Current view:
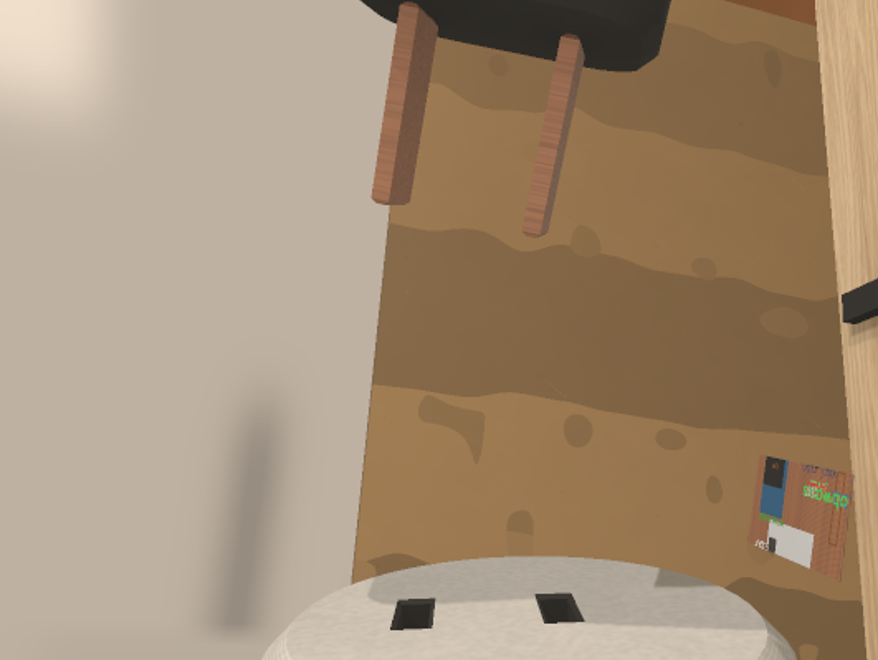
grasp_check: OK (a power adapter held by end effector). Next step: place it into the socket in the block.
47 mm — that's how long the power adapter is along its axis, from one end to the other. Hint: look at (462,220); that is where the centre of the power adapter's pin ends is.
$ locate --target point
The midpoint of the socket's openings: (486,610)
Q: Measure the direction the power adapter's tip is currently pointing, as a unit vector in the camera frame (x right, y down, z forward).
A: [-0.20, 0.95, 0.25]
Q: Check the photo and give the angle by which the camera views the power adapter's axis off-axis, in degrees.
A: 87 deg
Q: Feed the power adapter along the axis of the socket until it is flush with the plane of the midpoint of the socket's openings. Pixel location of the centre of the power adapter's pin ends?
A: (468,613)
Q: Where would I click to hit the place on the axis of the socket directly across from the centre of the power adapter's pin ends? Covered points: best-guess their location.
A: (481,221)
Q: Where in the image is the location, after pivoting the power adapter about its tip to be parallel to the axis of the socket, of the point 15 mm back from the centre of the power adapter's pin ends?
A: (459,40)
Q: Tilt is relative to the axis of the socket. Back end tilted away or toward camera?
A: toward
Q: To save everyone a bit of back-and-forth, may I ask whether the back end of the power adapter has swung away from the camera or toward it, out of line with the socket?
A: Toward
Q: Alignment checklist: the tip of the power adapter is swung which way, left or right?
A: left
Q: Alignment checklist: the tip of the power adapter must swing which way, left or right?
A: right
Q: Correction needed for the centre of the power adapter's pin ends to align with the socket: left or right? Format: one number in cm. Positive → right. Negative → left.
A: 0.2
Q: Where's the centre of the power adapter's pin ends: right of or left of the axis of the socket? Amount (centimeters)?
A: left, 0.2 cm
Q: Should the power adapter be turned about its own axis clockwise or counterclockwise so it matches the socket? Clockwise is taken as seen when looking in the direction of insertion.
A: counterclockwise
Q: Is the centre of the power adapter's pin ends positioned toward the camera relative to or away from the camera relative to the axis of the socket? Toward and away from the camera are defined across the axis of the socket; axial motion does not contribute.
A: toward
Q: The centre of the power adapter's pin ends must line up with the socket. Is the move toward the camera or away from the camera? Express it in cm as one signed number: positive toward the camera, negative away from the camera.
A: -0.1
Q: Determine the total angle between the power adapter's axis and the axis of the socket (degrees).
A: 18 deg
